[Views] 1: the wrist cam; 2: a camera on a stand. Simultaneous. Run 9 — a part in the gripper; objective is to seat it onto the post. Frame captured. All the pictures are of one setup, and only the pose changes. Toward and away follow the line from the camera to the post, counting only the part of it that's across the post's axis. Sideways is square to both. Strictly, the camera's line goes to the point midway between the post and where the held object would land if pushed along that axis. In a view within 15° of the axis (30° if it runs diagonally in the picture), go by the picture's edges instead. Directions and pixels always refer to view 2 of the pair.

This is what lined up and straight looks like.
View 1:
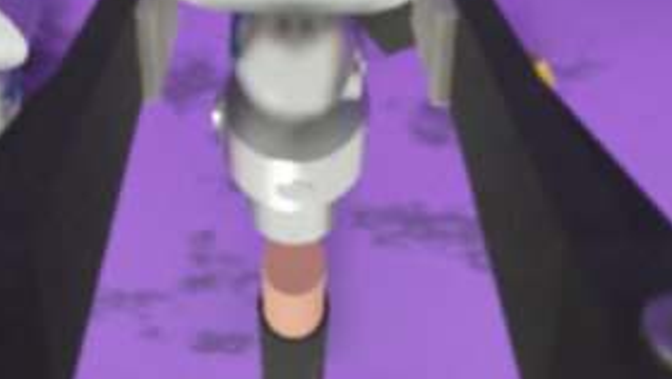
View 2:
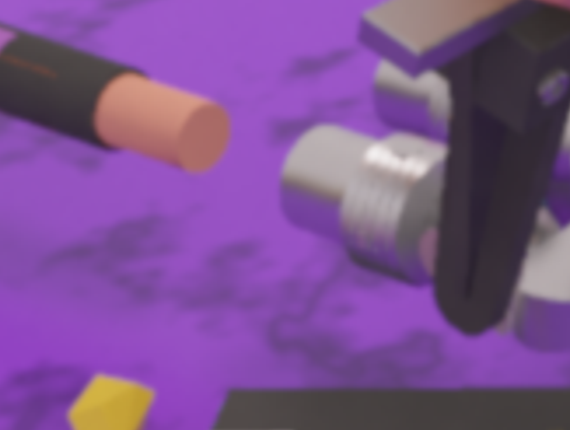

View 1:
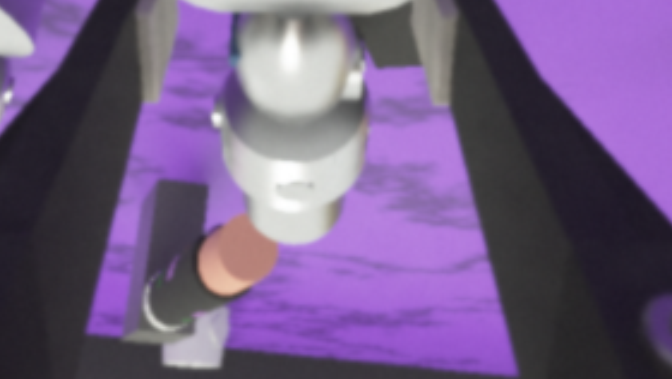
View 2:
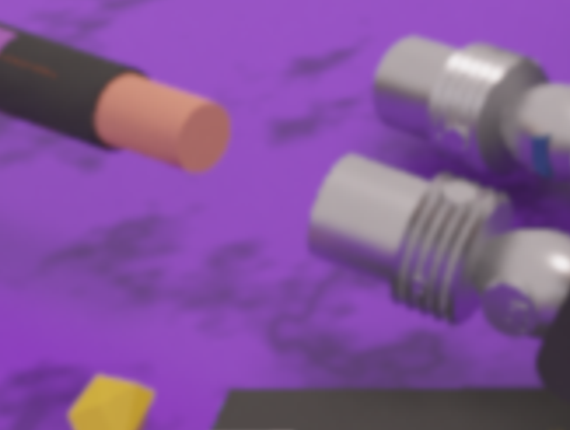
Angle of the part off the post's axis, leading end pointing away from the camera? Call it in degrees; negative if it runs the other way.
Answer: -22

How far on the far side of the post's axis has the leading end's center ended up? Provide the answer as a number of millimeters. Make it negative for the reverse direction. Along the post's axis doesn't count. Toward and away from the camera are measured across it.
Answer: 3
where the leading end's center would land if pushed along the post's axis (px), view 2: (205, 160)

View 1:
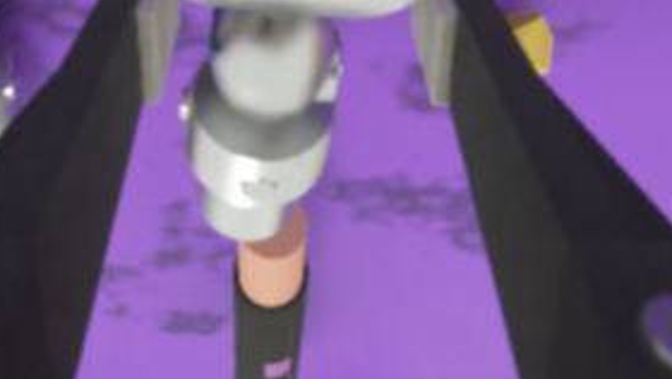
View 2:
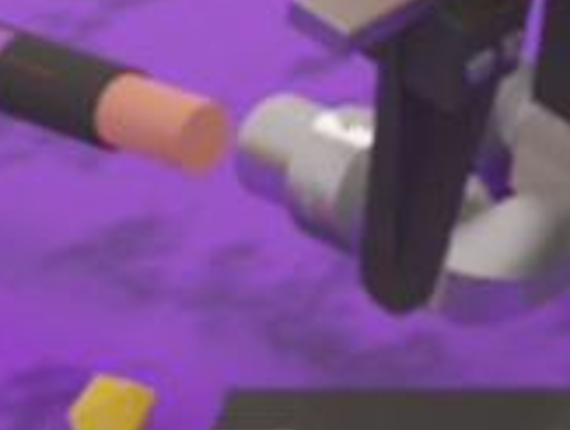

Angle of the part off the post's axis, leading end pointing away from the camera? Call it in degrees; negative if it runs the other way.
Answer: 4

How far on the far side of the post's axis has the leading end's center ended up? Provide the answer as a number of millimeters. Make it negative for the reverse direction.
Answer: 4
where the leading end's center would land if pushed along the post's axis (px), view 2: (224, 128)

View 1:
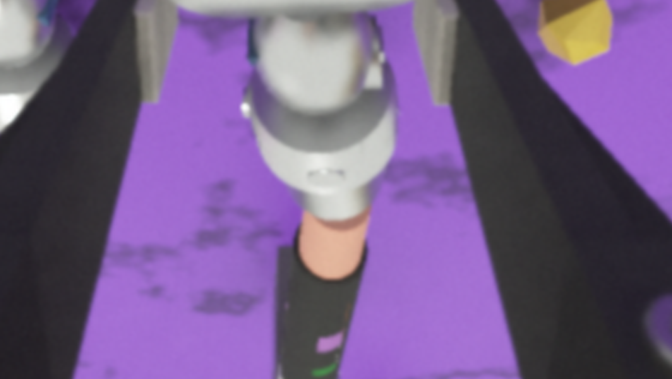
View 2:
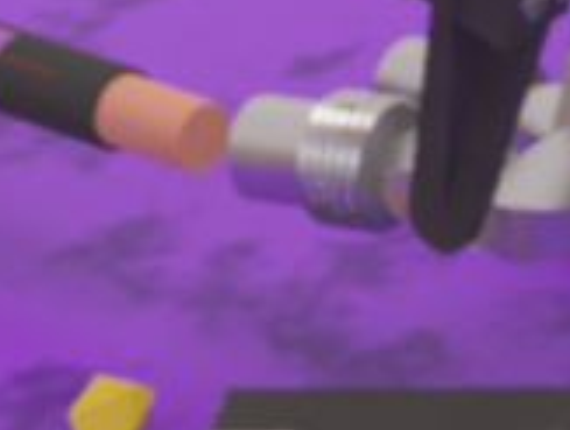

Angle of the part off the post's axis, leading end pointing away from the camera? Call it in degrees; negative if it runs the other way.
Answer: -5

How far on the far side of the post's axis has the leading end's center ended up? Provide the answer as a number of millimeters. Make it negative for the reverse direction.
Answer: 1
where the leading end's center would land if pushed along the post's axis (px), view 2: (212, 131)

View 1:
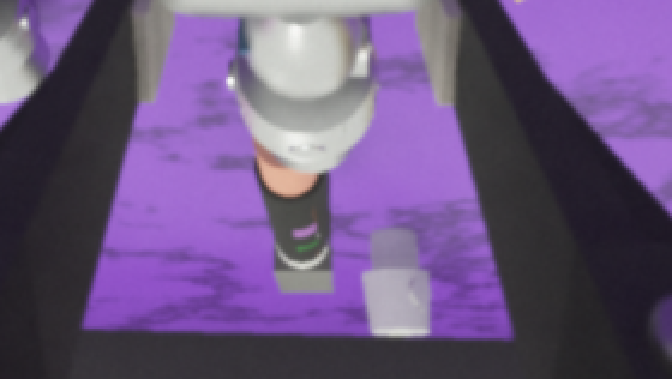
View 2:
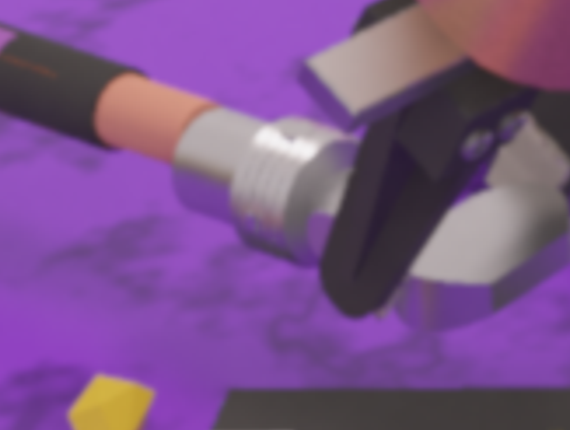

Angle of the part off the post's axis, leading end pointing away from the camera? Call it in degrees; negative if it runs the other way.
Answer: 0

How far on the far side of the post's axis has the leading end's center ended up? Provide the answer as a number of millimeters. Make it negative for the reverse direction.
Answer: -4
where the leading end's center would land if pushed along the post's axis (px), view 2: (182, 150)

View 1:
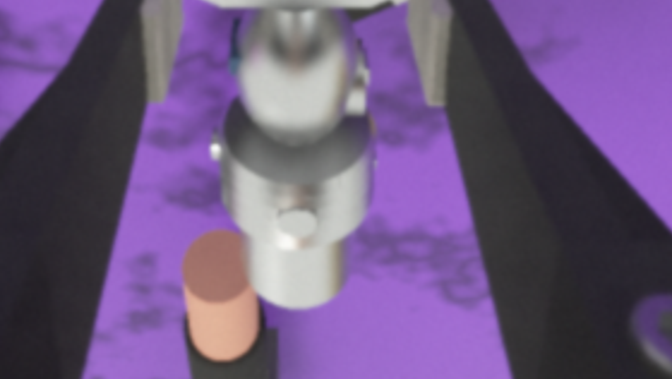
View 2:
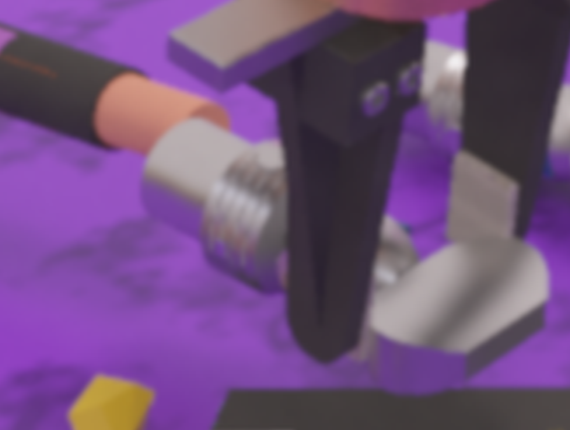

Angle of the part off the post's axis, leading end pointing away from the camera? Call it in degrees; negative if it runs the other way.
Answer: -5

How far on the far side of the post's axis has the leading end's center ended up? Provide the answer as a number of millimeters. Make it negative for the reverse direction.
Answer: -13
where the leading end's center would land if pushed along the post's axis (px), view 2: (144, 156)
